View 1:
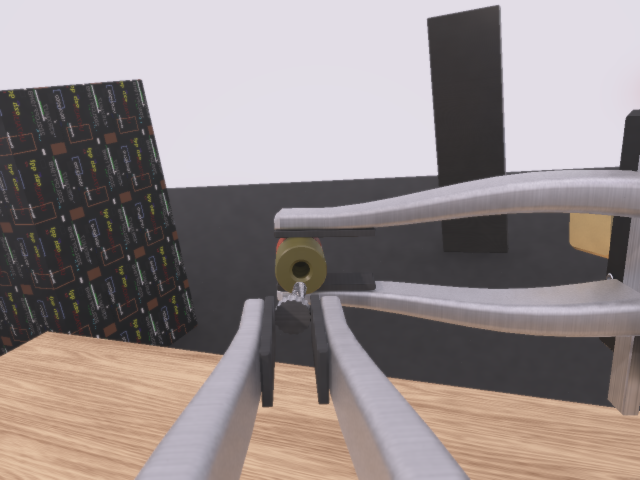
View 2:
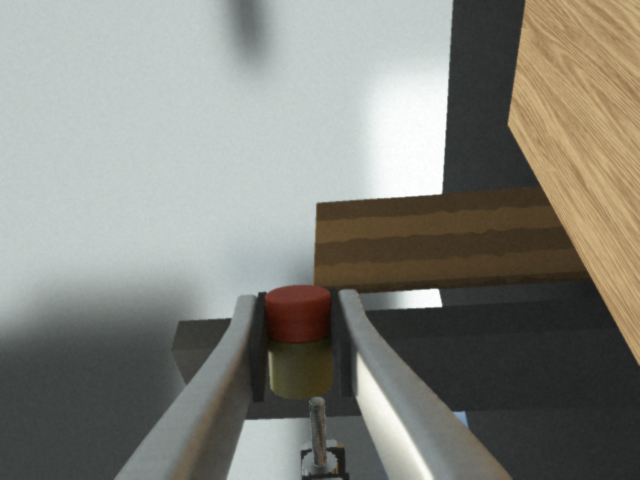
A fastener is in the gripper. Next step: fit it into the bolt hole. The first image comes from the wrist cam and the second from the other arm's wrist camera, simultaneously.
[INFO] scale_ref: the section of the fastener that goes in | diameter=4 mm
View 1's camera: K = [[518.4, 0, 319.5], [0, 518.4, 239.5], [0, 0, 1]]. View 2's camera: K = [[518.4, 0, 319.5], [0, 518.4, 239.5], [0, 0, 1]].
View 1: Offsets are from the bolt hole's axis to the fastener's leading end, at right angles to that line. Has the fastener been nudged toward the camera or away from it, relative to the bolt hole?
Away from it
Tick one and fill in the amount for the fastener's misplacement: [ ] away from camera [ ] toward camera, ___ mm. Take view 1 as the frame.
Away from camera, 4 mm
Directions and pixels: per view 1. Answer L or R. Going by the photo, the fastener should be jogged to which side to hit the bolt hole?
R
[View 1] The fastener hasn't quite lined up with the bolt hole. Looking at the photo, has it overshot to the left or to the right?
It has overshot to the left.
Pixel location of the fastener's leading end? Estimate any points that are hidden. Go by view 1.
[300, 287]
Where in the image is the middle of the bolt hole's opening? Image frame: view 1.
[301, 270]
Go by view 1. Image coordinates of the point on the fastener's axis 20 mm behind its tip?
[293, 314]
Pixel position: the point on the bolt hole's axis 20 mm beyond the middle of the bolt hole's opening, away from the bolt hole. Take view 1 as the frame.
[303, 293]
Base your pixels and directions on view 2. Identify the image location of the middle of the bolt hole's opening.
[301, 384]
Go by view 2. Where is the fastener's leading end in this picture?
[317, 401]
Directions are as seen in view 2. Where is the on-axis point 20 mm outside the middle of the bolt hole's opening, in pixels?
[305, 457]
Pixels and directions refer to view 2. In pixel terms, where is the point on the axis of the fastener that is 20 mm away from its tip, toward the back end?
[319, 466]
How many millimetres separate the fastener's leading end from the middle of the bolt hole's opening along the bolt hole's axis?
5 mm
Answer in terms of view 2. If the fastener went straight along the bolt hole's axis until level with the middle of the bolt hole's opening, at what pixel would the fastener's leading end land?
[316, 383]
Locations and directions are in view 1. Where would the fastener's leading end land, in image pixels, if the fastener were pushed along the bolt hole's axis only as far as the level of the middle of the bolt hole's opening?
[299, 282]
